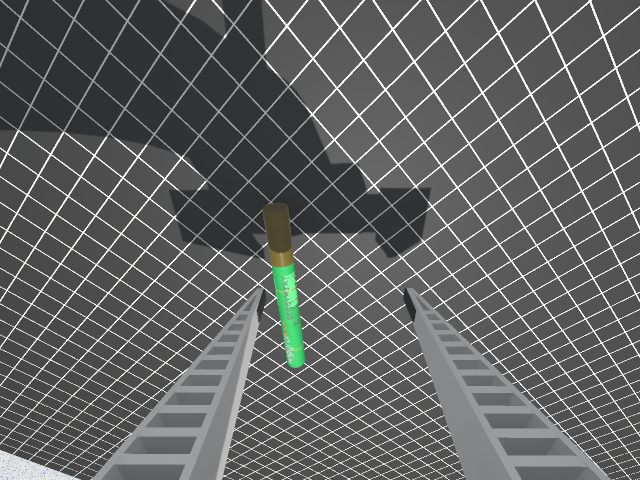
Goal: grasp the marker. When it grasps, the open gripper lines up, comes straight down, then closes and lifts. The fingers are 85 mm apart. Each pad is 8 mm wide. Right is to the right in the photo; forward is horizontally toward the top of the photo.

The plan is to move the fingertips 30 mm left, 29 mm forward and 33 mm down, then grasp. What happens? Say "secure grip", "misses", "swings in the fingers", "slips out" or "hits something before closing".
secure grip

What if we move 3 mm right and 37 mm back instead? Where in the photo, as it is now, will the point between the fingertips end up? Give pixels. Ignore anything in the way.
[337, 337]

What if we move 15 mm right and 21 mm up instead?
[363, 317]

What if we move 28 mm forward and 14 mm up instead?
[337, 268]

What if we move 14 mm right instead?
[357, 293]

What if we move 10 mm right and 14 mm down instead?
[349, 280]

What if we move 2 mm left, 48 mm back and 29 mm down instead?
[328, 318]

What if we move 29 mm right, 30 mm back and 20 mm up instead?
[383, 355]
